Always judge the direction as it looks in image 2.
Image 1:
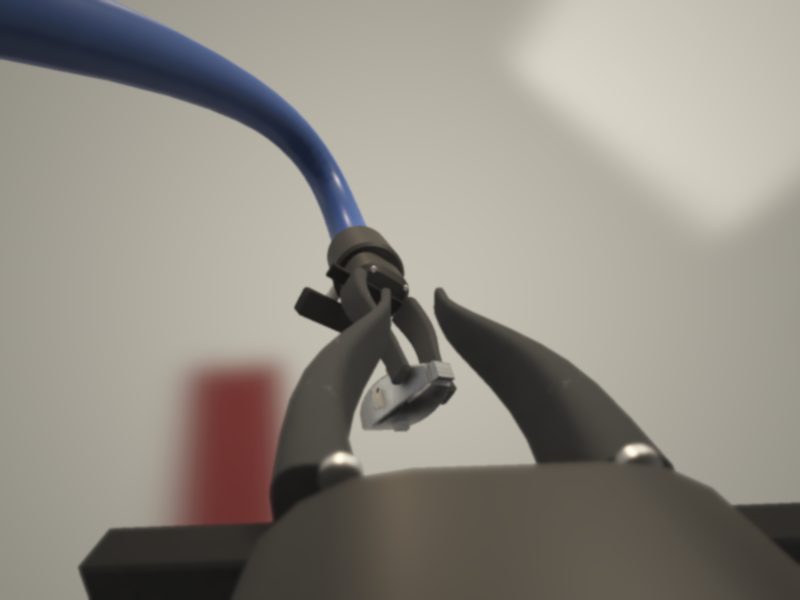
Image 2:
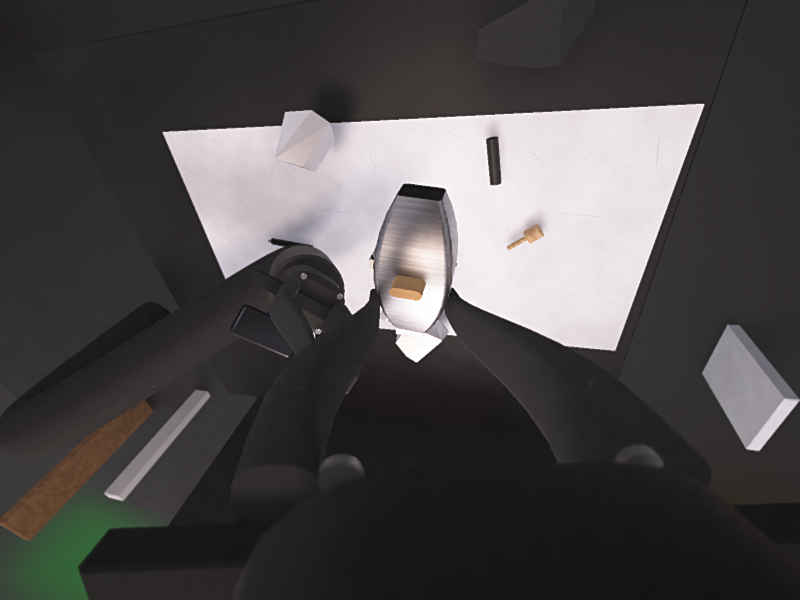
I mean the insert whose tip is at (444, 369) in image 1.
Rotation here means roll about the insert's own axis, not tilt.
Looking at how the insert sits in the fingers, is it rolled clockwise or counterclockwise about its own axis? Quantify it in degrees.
clockwise, 16 degrees
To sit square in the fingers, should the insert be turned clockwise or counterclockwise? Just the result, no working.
counterclockwise
